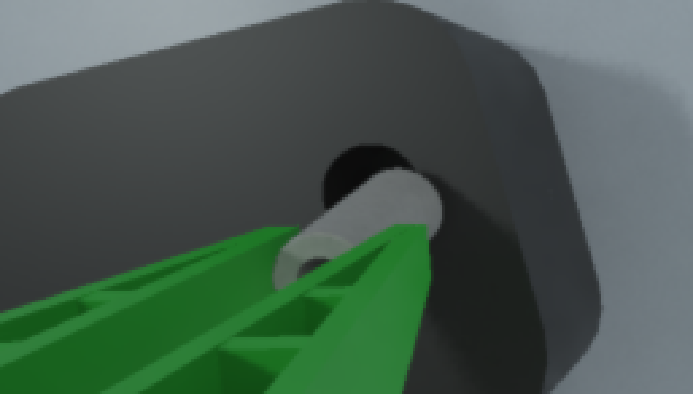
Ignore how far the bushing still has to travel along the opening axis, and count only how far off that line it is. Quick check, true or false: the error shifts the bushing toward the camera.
True

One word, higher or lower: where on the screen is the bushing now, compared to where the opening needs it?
lower

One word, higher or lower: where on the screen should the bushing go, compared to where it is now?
higher

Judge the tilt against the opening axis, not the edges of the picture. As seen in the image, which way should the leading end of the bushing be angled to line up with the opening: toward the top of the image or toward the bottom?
bottom

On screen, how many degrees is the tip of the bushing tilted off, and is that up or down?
12°, up

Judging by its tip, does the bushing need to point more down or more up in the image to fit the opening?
down

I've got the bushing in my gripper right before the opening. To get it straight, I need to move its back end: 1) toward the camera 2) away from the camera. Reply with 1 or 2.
1
